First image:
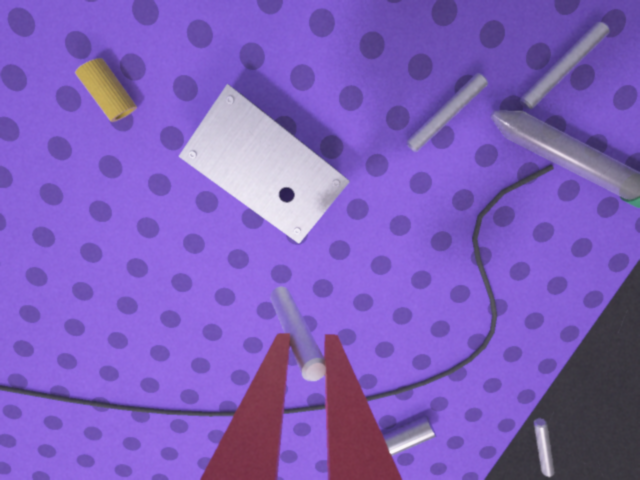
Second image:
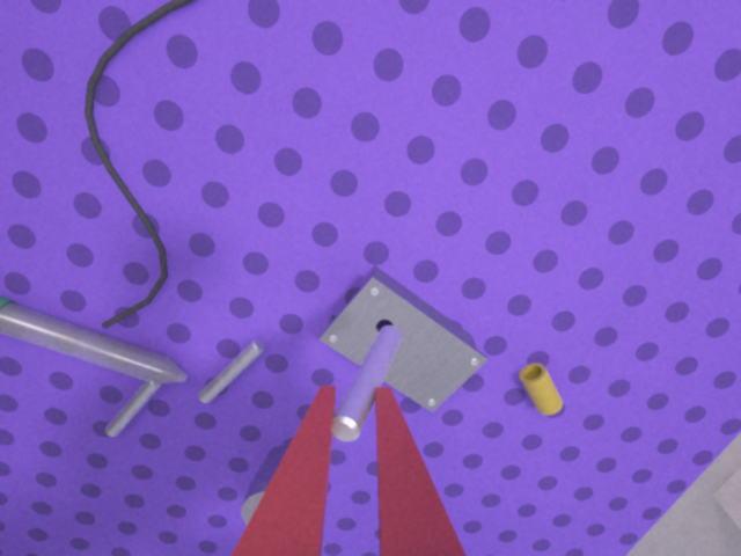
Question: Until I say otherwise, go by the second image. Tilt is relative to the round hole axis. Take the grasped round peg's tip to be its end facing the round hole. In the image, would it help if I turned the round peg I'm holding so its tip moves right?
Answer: No
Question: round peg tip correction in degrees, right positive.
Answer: -17
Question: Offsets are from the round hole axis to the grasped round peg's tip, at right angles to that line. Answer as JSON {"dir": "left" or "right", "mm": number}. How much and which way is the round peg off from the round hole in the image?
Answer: {"dir": "right", "mm": 3}
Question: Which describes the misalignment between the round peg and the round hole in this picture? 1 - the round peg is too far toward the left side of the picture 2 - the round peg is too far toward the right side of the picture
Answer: 2
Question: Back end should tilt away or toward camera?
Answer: away
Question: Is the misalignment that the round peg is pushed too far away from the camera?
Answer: No
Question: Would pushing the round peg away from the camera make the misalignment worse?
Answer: No
